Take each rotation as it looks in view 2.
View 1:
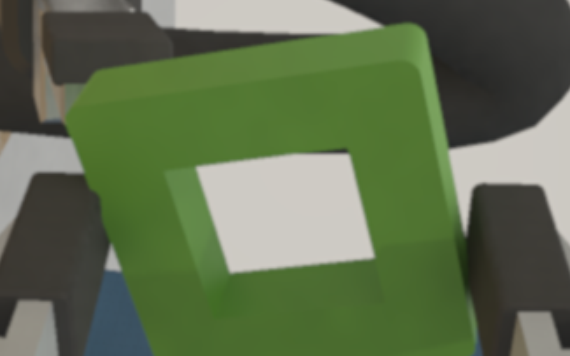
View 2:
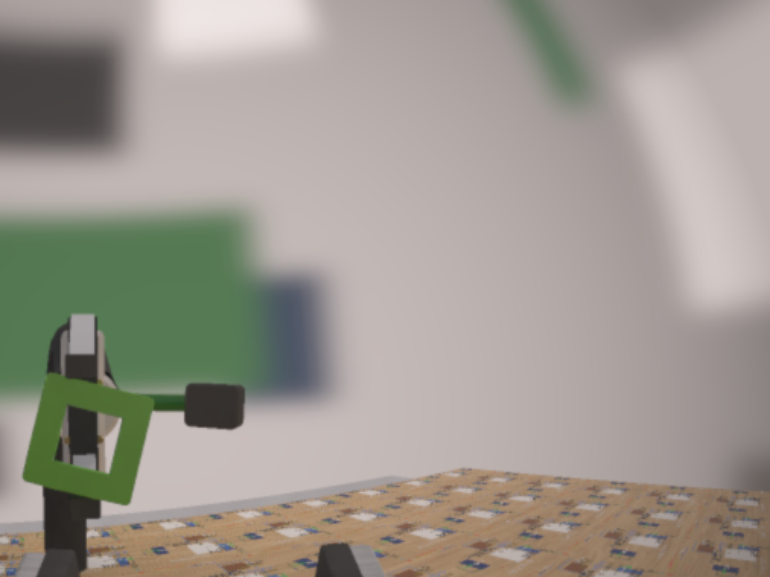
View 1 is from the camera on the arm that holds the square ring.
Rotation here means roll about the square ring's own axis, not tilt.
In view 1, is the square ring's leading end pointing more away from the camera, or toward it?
Away
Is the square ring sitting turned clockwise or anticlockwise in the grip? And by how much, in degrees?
15° clockwise
